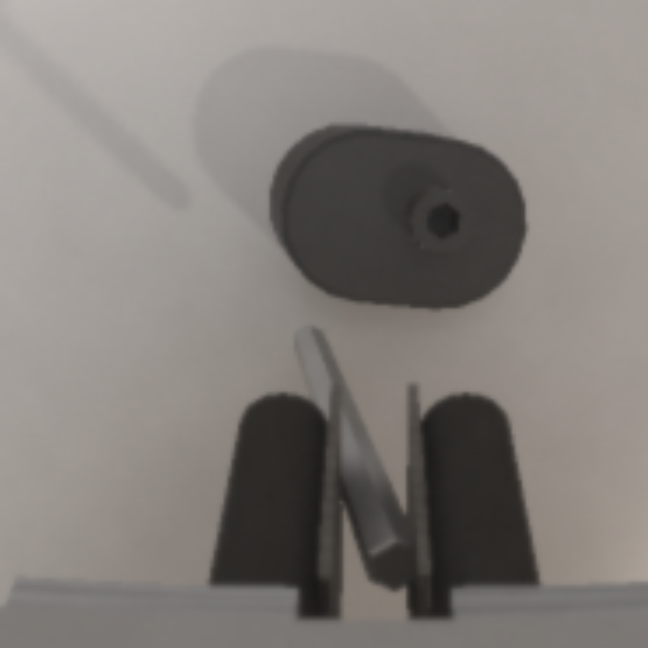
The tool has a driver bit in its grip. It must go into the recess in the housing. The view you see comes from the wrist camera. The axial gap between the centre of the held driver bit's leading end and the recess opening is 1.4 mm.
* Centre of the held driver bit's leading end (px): [308, 339]
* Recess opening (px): [443, 221]
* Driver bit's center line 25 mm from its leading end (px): [326, 386]
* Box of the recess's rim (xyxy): [426, 203, 460, 238]
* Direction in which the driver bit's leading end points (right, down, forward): [-0.13, -0.07, 0.99]
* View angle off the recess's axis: 15°
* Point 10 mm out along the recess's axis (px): [461, 230]
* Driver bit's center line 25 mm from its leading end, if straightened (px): [335, 387]
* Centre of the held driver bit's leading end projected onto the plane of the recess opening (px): [307, 337]
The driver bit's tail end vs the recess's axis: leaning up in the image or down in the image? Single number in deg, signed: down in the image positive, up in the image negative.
0
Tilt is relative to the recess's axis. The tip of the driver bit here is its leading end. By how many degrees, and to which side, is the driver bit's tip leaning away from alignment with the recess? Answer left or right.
2 degrees, right
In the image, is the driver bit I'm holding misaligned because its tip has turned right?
Yes
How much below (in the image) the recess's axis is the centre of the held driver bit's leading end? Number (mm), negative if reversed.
15
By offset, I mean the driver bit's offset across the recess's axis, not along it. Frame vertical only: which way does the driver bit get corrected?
Toward the top
